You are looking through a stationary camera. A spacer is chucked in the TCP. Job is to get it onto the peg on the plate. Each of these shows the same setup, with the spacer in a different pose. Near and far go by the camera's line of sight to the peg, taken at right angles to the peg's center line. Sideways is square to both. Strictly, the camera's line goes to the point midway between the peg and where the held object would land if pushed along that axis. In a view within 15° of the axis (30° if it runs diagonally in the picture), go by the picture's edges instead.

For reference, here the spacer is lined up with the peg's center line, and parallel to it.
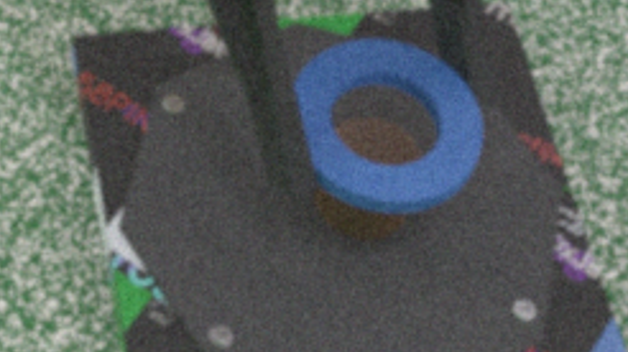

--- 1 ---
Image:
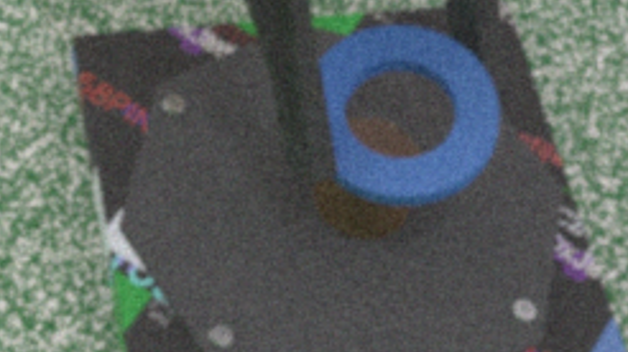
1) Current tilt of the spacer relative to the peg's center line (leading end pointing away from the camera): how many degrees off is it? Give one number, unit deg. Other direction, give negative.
8.5
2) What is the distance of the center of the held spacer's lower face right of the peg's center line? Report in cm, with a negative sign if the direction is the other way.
0.3
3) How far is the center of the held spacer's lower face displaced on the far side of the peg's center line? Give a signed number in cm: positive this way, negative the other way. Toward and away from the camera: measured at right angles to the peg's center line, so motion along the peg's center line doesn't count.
0.4
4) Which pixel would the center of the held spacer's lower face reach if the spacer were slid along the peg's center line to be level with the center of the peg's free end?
[391, 146]
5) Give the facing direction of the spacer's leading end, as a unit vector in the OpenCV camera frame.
[0.19, 0.57, 0.80]

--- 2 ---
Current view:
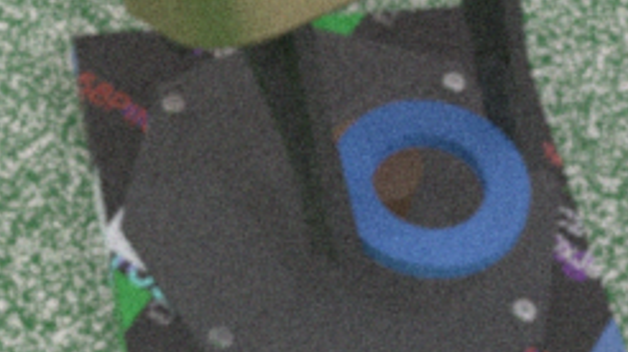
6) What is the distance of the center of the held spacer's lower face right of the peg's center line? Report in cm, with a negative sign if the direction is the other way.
1.6
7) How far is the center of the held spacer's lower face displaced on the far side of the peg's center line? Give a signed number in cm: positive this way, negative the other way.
-1.3
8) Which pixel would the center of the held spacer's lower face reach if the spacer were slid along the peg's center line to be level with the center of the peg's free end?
[419, 214]
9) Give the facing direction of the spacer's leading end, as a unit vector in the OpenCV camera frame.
[0.09, 0.67, 0.74]

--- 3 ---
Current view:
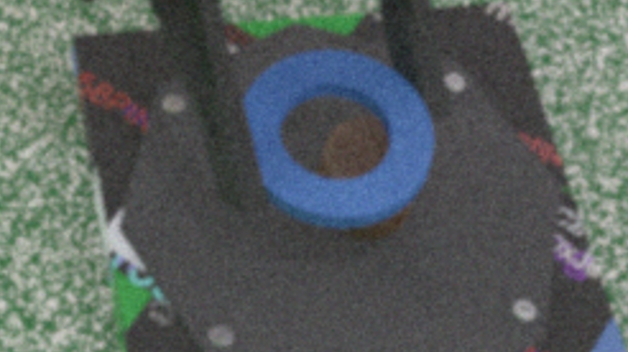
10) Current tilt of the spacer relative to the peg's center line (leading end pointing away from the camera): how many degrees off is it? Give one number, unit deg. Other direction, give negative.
2.8
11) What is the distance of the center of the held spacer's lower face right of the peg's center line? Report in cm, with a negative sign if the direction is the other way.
-1.1
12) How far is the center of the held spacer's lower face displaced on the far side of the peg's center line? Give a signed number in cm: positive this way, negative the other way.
-0.9
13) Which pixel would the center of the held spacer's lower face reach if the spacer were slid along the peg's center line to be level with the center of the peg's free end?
[326, 168]
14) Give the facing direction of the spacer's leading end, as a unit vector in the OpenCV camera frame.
[0.08, 0.63, 0.77]

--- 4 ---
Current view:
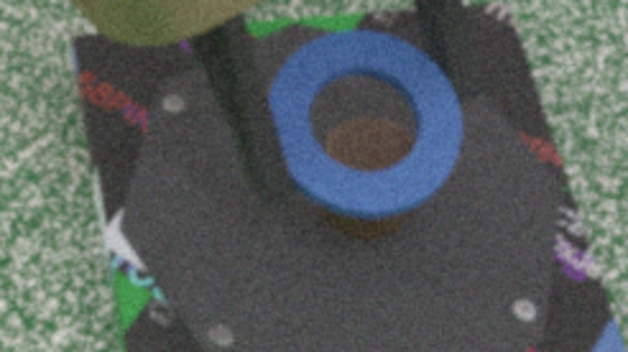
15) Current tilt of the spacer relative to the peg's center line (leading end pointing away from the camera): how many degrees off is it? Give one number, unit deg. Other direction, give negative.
12.6
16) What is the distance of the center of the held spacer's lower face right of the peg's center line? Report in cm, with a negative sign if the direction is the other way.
-0.5
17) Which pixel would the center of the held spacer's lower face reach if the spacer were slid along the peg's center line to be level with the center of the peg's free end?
[353, 152]
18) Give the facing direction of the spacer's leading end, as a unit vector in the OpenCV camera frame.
[0.06, 0.47, 0.88]

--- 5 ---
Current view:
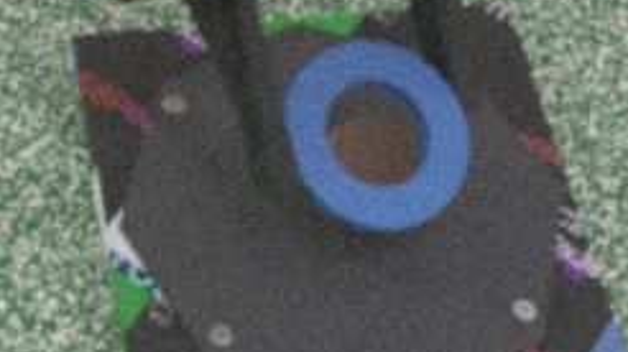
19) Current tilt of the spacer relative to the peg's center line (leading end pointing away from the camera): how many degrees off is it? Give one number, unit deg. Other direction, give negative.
13.2
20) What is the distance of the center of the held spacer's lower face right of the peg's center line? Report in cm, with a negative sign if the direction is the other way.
-0.2
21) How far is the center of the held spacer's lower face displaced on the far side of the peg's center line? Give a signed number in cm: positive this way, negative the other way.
-0.2
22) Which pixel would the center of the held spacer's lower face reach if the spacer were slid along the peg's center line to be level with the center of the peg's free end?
[363, 157]
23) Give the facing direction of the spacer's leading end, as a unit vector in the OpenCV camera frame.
[-0.16, 0.37, 0.91]
